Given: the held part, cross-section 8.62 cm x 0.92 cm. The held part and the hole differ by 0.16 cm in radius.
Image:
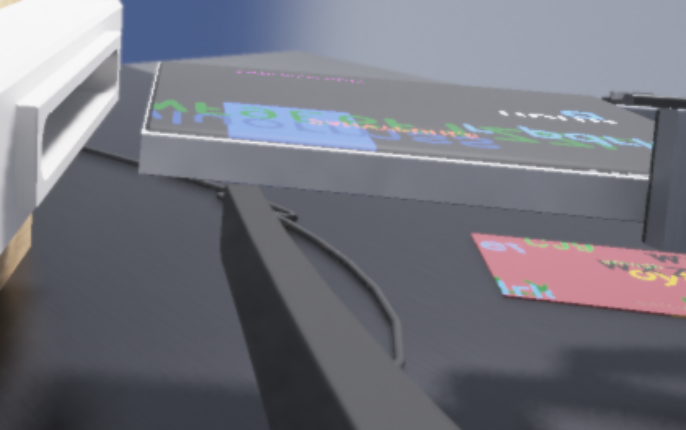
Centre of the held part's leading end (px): [150, 106]
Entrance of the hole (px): [87, 102]
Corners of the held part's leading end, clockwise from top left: [158, 63], [156, 89], [139, 171], [142, 131]
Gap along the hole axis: 15 mm
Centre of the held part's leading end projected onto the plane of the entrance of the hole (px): [85, 101]

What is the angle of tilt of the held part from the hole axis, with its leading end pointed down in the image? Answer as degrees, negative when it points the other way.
-1.1

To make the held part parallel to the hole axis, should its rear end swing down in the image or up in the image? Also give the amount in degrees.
Up, 1.1°

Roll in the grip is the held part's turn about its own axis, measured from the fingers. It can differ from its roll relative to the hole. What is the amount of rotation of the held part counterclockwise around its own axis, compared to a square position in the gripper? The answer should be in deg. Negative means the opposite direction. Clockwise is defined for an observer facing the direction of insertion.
9.0

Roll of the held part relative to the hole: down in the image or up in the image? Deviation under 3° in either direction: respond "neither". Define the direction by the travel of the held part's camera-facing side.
neither

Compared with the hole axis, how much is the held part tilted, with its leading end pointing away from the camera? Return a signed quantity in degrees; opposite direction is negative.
-4.6
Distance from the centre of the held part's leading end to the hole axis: 3 mm
